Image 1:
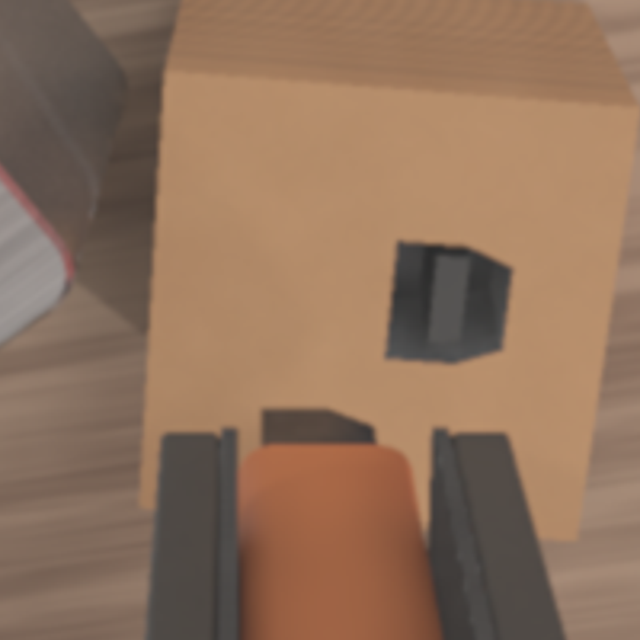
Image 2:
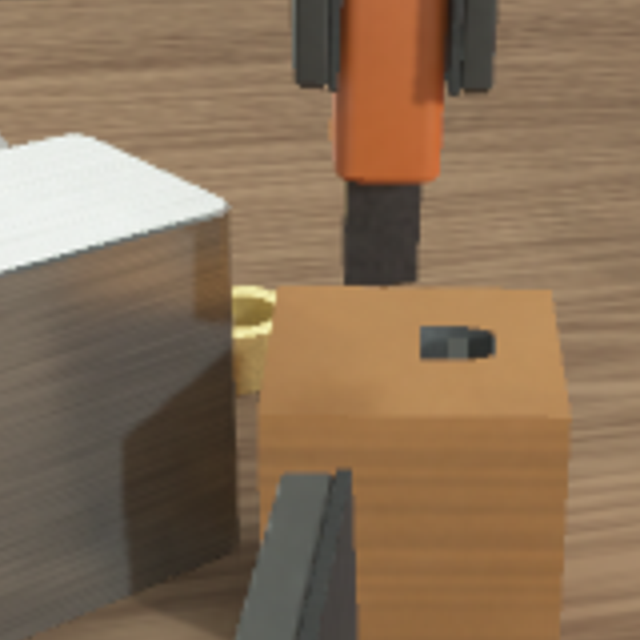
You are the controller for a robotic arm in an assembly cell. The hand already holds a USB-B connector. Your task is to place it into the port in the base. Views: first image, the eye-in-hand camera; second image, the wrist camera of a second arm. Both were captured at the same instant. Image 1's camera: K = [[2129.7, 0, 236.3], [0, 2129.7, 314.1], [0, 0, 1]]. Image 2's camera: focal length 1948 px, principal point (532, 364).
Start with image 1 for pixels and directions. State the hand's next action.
Roll the USB-B connector 4° clockwise, as seen from its tail end. Move the USB-B connector 9.5 mm right and 5.8 mm toward the camera. Then slide it straight in.
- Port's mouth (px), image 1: (449, 305)
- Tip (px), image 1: (316, 463)
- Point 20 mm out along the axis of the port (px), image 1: (469, 430)
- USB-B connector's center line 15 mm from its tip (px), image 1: (325, 575)
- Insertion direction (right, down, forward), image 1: [0.03, -0.38, 0.93]
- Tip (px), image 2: (379, 272)
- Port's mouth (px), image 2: (458, 343)
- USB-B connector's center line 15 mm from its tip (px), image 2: (384, 130)
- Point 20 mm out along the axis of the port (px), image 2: (462, 166)
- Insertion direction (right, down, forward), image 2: [-0.04, 0.90, 0.43]
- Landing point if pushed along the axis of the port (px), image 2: (378, 371)
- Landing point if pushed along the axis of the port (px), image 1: (316, 392)
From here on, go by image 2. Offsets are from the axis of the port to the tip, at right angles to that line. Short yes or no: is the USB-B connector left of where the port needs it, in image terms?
Yes
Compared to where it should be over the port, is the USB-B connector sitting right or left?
left
